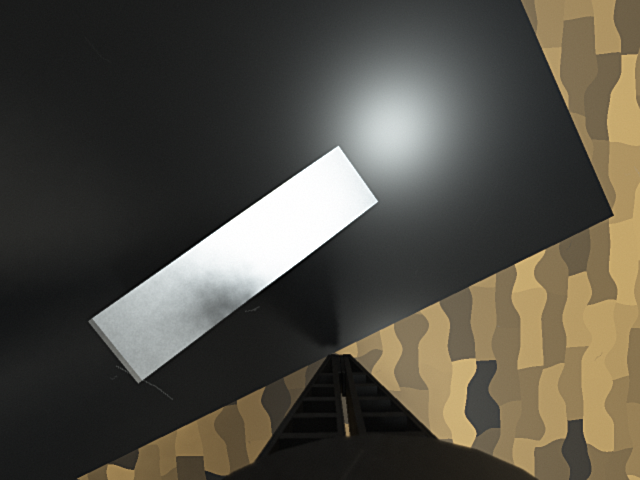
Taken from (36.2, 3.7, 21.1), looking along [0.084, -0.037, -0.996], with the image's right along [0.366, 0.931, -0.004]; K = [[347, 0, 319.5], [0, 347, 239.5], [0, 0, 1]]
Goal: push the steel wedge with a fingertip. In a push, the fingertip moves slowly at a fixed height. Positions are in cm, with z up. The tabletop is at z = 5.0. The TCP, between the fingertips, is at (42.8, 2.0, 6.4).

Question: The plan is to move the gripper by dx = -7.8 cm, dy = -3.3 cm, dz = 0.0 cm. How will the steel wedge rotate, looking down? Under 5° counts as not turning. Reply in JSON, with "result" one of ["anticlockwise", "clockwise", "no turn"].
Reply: {"result": "anticlockwise"}

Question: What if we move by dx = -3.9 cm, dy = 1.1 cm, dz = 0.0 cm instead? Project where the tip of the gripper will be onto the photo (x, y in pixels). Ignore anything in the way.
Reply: (329, 274)

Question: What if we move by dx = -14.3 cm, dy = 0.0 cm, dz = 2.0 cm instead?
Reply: (193, 22)
